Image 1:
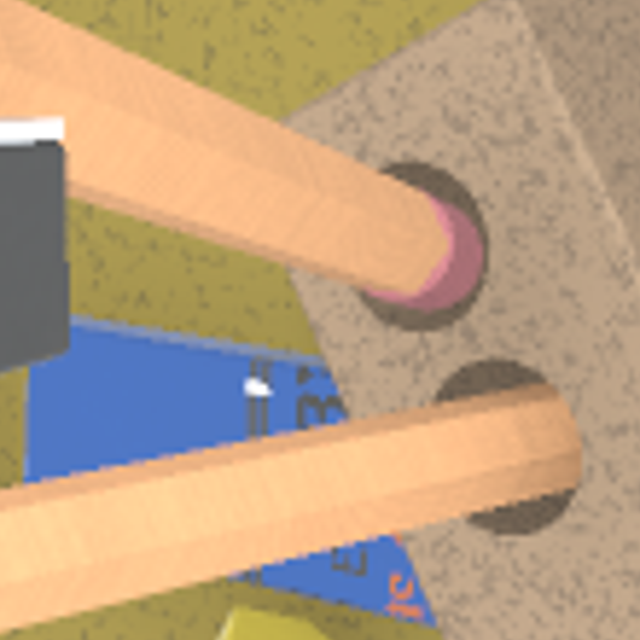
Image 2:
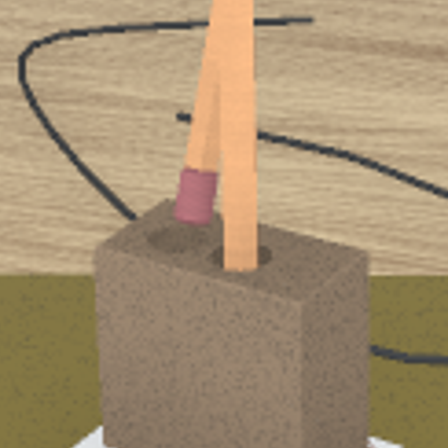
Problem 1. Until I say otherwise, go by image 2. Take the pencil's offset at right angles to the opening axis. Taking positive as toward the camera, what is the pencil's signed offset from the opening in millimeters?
-1.3 mm
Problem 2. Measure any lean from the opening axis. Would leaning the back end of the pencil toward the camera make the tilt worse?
No
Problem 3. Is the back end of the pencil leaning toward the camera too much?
No
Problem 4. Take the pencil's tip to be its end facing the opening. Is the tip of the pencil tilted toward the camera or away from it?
toward
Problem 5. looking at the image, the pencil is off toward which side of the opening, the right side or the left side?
the right side
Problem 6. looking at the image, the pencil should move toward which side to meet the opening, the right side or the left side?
the left side
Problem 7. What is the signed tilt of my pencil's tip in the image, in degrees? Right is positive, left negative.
-11.7°
